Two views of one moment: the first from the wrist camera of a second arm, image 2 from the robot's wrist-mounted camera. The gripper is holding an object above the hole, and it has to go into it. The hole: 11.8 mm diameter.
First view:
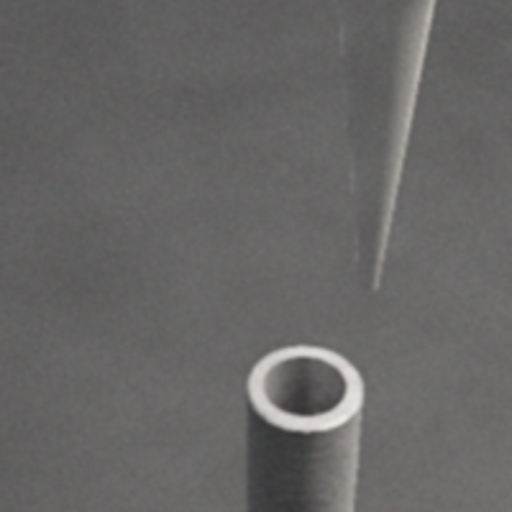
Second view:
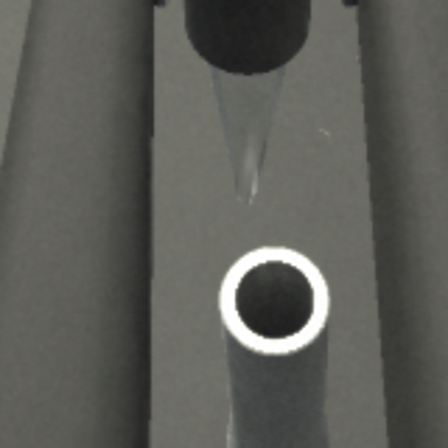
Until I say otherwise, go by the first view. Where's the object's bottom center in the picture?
[368, 285]

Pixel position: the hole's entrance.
[305, 386]

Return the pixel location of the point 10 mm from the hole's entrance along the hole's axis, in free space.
[307, 333]

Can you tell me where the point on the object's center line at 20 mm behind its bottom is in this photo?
[375, 160]

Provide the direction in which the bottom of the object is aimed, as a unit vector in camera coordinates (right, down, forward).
[-0.07, 0.61, 0.79]

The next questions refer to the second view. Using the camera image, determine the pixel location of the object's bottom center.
[246, 196]

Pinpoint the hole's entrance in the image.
[274, 299]

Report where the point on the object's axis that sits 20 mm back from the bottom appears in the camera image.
[246, 130]

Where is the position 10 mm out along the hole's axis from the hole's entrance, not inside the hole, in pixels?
[274, 272]

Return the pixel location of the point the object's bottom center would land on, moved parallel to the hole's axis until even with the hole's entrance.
[249, 254]

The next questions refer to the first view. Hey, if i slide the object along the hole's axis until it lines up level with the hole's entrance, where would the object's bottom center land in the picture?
[359, 395]

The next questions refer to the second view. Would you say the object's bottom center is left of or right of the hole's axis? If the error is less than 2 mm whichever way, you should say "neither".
Left

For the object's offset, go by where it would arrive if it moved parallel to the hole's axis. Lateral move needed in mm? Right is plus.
3.4 mm

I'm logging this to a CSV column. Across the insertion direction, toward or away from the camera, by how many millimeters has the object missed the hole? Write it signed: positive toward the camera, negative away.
-6.8

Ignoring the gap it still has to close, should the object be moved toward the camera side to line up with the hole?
Yes

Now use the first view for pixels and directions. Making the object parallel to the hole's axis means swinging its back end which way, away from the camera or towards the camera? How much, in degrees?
1° away
